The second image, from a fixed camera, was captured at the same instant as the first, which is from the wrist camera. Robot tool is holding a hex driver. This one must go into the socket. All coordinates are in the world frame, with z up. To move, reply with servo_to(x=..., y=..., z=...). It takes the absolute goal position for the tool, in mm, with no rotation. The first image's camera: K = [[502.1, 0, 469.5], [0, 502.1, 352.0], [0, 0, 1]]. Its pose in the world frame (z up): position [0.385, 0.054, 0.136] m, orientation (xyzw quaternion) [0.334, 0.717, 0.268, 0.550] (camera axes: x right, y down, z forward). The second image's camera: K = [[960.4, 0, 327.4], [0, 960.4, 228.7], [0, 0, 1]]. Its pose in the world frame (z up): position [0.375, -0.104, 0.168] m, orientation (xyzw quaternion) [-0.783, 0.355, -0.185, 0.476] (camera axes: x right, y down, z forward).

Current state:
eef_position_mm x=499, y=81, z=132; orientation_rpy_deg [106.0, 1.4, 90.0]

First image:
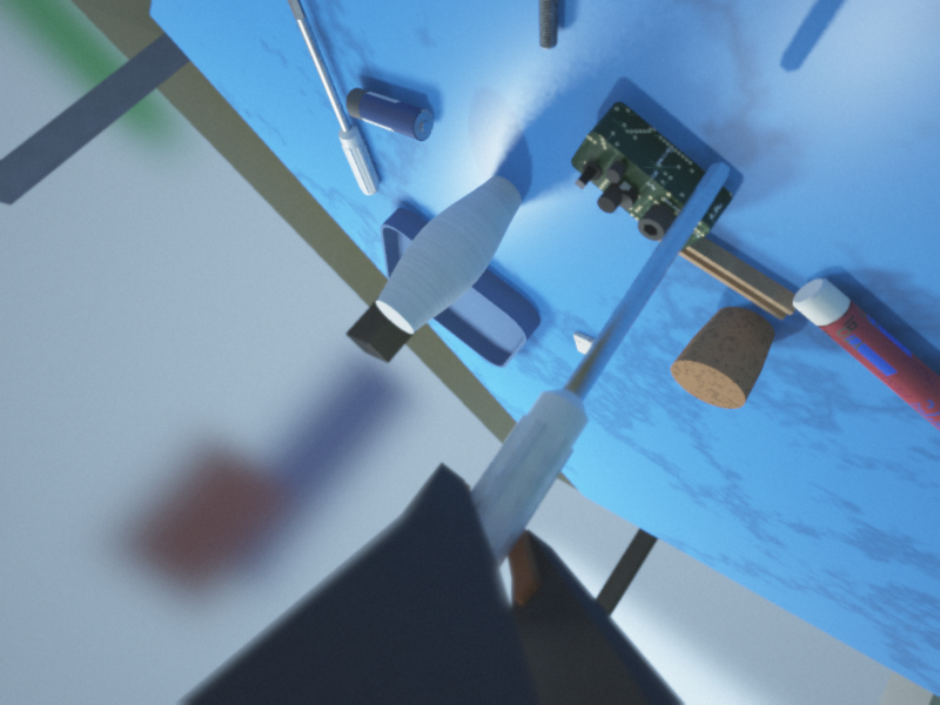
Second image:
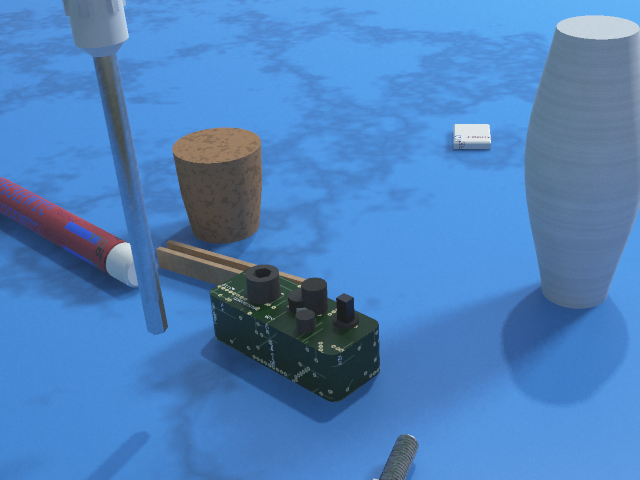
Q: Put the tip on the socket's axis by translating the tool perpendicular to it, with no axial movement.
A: servo_to(x=538, y=82, z=132)
